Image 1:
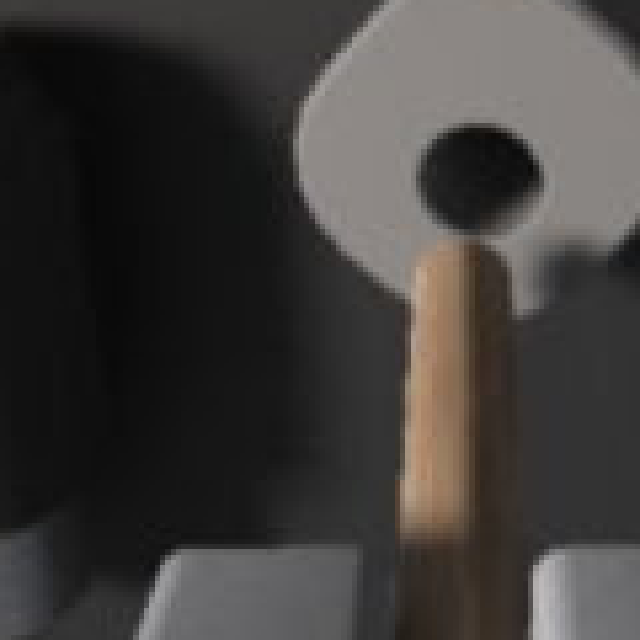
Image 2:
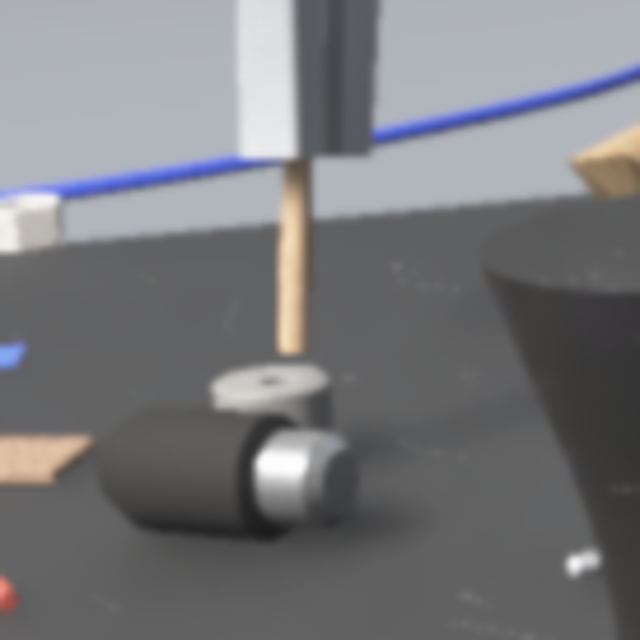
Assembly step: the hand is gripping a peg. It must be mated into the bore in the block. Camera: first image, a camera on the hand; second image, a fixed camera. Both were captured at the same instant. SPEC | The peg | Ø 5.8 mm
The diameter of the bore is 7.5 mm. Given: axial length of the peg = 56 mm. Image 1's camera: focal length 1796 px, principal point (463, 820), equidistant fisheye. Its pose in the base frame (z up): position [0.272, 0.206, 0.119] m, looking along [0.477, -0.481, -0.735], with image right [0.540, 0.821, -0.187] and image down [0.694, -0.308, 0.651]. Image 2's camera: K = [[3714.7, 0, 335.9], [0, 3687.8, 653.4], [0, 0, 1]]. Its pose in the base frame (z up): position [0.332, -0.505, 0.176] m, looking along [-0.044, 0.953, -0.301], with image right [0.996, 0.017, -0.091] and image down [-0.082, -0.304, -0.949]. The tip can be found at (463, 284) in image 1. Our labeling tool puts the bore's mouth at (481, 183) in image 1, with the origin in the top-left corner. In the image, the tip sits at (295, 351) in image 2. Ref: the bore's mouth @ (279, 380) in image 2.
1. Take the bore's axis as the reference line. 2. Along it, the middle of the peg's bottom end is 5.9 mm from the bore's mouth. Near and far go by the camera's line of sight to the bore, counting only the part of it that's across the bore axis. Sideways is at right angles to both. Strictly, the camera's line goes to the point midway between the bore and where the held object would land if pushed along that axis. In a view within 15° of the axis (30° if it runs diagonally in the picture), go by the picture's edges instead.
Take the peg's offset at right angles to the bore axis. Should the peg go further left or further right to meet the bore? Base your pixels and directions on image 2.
left
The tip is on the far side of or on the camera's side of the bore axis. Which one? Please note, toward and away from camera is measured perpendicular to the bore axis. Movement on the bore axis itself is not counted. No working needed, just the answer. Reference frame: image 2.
camera's side
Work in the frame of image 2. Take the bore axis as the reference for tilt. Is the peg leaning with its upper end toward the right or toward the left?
Its upper end is leaning toward the right.
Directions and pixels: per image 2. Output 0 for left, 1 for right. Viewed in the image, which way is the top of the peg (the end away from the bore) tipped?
1
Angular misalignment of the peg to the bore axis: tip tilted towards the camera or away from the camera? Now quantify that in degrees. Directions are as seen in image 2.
towards, 9 deg
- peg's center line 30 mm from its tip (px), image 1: (463, 562)
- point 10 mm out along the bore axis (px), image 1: (449, 246)
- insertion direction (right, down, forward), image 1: [0.19, -0.65, 0.74]
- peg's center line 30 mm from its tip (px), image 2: (297, 188)
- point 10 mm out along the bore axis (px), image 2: (274, 328)
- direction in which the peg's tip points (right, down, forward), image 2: [-0.02, 0.99, 0.15]
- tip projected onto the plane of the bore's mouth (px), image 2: (298, 381)
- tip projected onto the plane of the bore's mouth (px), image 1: (481, 245)
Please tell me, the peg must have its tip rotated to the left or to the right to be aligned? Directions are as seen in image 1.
To the right.
